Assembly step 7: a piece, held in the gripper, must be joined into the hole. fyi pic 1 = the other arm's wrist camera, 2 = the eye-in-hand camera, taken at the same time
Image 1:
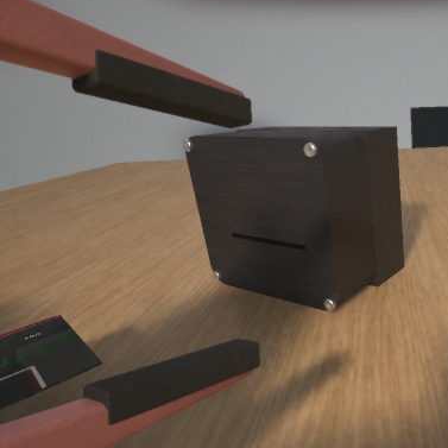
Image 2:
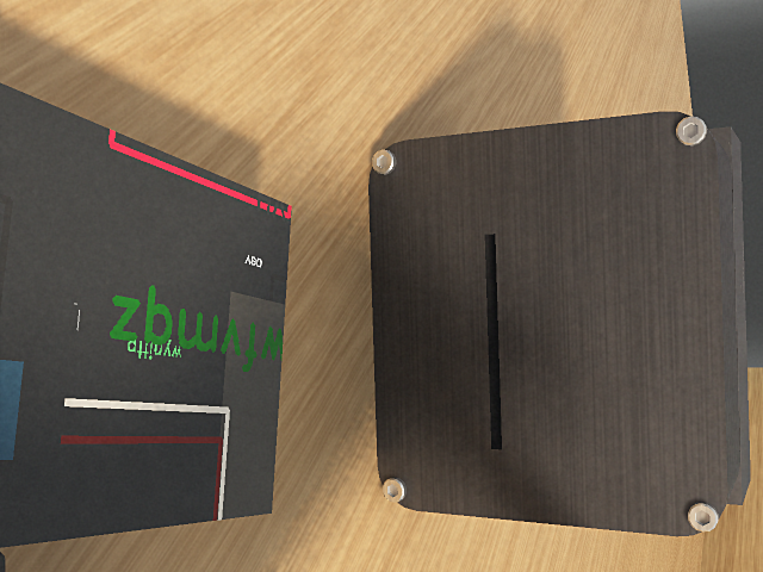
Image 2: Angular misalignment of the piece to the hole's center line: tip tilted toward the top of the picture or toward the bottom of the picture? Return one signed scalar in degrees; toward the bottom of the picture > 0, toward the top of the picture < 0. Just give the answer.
+10

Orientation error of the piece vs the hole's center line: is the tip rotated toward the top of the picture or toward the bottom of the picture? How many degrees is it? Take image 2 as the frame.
10° down

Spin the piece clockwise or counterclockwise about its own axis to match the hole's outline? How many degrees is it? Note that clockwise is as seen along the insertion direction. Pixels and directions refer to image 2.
0°

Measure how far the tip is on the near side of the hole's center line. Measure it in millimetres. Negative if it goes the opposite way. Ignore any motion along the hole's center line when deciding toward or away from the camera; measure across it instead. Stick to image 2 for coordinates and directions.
-8

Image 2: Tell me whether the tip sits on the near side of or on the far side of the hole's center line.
far side

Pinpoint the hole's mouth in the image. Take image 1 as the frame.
(266, 241)

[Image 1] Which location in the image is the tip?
(79, 336)

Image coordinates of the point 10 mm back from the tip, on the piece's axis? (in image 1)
(43, 350)

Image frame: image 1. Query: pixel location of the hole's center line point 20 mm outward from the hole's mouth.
(235, 253)

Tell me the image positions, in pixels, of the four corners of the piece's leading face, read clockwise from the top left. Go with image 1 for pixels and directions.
(60, 315), (100, 360), (101, 362), (61, 317)

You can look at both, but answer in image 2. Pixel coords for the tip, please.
(280, 355)

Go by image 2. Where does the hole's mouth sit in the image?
(493, 341)

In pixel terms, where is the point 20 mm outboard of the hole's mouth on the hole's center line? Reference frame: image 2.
(465, 348)

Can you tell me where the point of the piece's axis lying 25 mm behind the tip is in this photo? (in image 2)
(187, 341)

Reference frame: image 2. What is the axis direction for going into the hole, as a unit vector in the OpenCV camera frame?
[0.45, -0.02, 0.89]

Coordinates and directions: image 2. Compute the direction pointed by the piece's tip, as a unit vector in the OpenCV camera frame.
[0.46, 0.15, 0.87]

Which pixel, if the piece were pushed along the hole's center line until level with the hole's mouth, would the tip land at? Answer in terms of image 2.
(460, 326)

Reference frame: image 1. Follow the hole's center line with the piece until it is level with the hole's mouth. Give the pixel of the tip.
(264, 255)
